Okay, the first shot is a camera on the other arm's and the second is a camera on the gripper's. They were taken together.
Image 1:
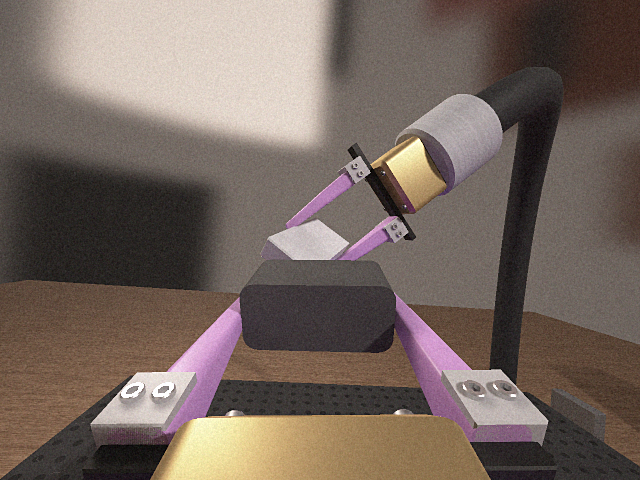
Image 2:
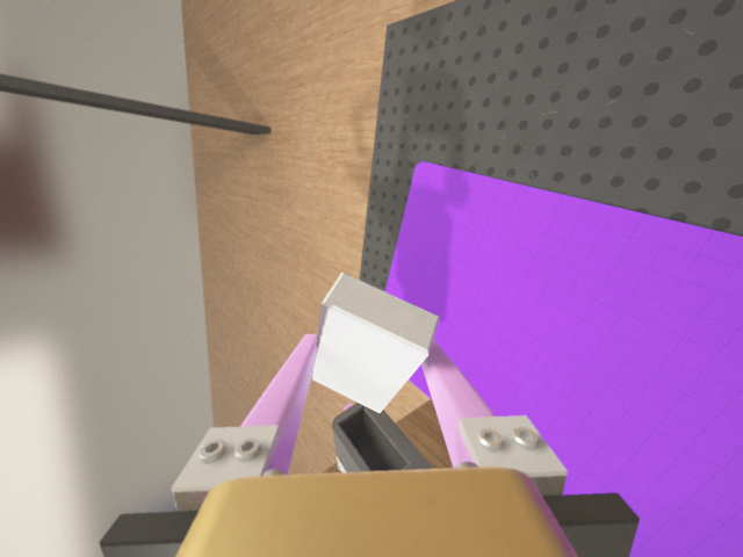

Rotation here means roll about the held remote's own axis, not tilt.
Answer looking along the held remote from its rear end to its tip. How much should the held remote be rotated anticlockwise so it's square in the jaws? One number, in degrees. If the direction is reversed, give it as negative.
25

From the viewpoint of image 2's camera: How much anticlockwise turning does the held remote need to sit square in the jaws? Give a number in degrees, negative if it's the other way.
25

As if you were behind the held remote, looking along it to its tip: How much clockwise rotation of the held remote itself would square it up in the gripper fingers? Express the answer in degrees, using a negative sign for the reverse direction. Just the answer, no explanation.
-25

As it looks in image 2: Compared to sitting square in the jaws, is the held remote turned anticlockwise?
No
